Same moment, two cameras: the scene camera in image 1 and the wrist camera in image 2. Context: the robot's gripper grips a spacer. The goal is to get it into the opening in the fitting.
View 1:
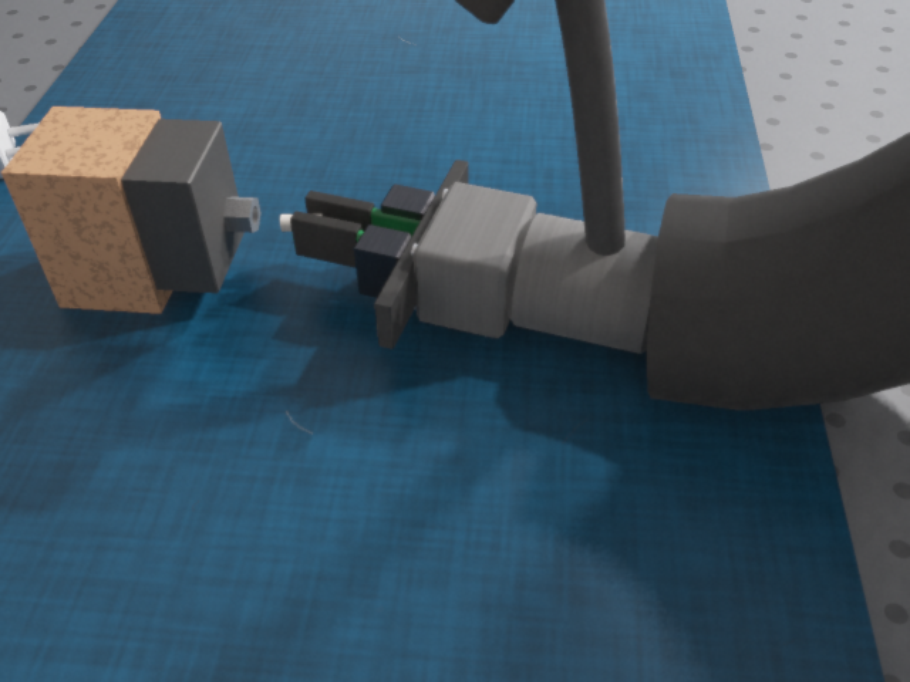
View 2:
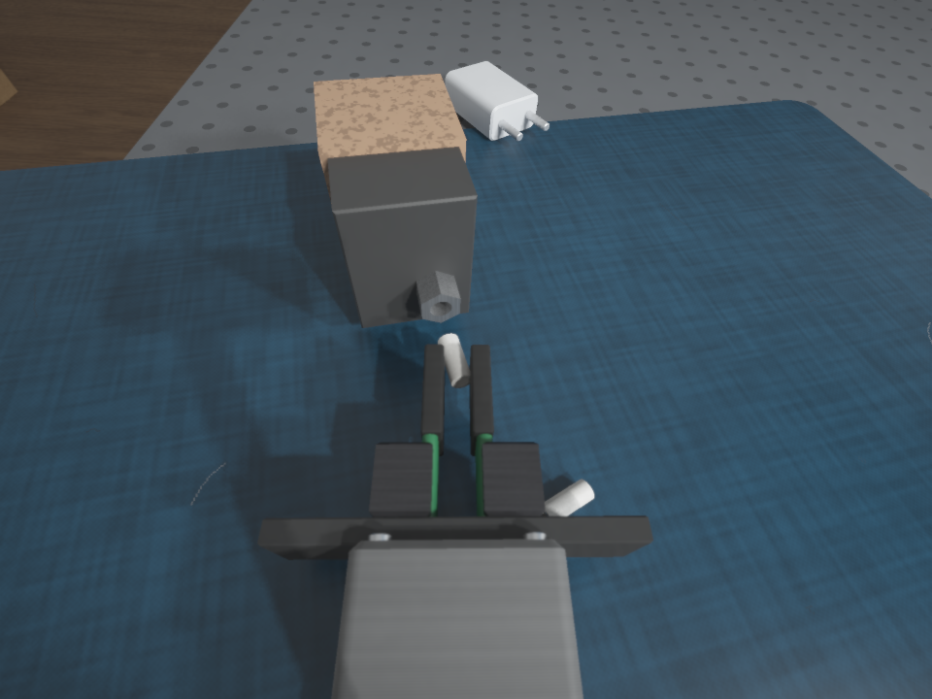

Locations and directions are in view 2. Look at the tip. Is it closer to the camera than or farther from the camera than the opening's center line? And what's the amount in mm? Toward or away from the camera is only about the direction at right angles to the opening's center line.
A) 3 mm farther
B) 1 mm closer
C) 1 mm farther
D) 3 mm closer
A
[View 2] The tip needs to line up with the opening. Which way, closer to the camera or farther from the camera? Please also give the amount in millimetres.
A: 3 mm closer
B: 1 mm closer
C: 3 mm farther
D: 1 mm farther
A
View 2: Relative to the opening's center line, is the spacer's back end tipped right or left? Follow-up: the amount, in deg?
Right, 4 degrees
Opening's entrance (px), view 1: (255, 215)
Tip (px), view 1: (282, 223)
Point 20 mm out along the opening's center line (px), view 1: (304, 217)
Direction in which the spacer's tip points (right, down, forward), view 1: [-1.00, 0.01, 0.07]
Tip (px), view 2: (447, 340)
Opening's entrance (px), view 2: (441, 309)
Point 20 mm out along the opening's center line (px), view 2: (453, 359)
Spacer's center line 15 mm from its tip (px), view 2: (461, 378)
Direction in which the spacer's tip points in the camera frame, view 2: [-0.29, -0.78, 0.56]
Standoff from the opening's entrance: 10 mm
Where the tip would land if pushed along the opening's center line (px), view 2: (441, 315)
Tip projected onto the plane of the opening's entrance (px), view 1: (256, 222)
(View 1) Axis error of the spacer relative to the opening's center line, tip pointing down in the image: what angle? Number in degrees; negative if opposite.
4
